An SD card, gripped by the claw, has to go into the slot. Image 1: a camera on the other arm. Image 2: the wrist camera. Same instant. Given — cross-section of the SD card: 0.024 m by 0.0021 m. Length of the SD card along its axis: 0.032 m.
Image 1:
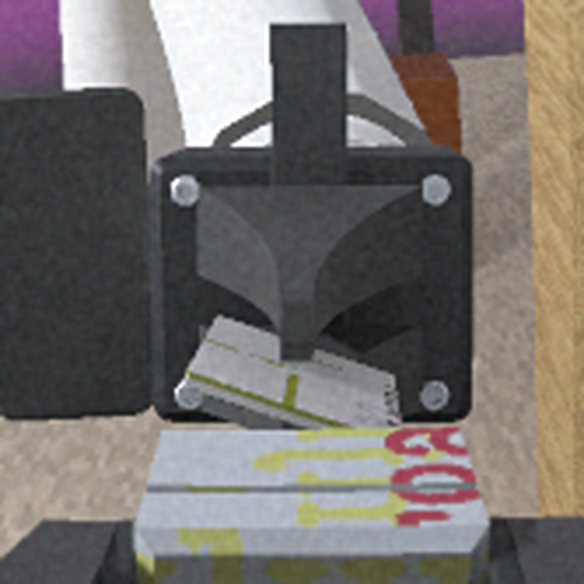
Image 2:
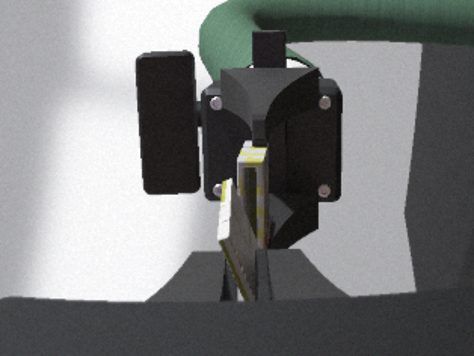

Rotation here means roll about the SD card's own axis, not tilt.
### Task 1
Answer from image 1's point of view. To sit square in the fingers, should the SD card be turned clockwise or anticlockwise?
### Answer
Anticlockwise
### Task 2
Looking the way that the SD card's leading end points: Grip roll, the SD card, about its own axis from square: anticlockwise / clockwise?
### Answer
Anticlockwise
